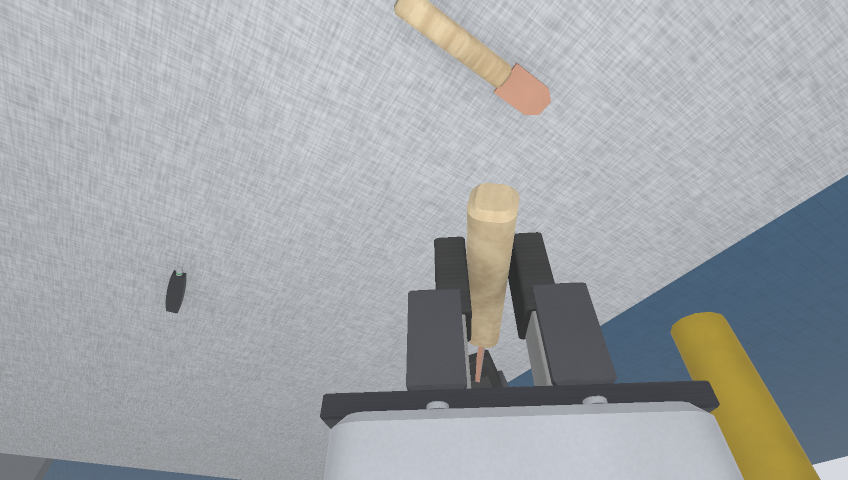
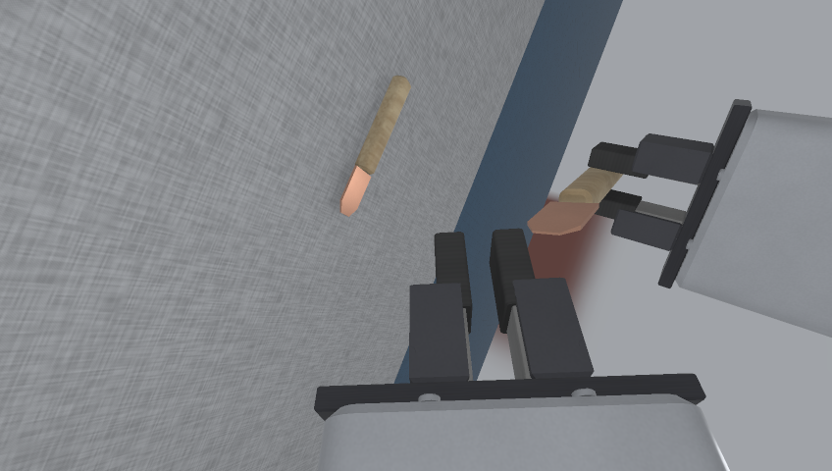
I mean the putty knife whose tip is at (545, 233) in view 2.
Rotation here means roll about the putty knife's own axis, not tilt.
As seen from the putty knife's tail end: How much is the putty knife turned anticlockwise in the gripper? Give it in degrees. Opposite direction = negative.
-14
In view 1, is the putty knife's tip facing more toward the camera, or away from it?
away
